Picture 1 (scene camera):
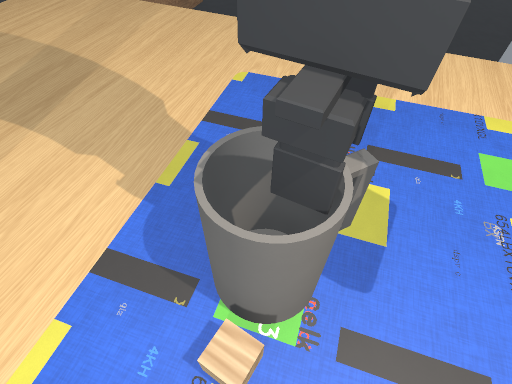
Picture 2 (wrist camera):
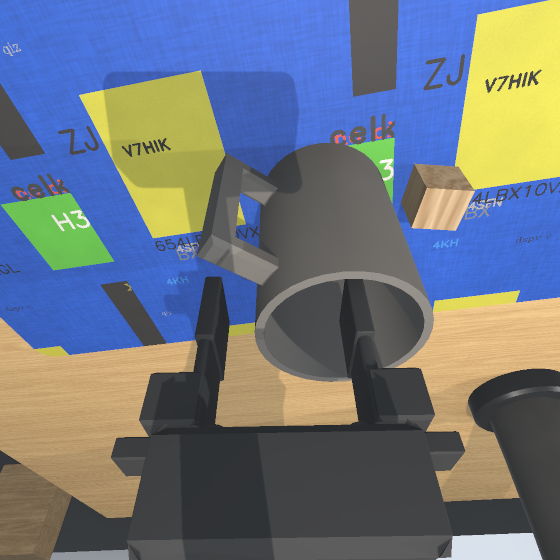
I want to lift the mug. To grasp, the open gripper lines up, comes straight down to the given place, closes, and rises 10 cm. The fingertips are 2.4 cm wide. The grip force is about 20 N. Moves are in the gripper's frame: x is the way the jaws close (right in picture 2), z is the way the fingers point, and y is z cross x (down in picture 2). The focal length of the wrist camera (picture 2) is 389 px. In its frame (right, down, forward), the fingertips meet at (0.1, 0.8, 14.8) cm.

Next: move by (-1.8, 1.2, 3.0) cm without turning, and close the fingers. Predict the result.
It's held firmly, and lifts cleanly.

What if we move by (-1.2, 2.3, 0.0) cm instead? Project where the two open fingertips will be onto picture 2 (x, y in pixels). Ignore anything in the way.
(204, 337) and (308, 335)

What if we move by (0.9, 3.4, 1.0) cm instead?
(255, 334) and (351, 332)

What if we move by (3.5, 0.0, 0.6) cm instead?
(317, 287) and (430, 284)

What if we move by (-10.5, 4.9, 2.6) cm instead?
(39, 332) and (123, 330)

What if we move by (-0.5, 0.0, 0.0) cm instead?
(212, 301) and (328, 298)

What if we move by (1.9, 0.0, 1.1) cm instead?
(274, 280) and (385, 277)

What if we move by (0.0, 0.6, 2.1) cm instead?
(232, 274) and (334, 271)

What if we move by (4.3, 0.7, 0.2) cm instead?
(338, 308) and (449, 305)
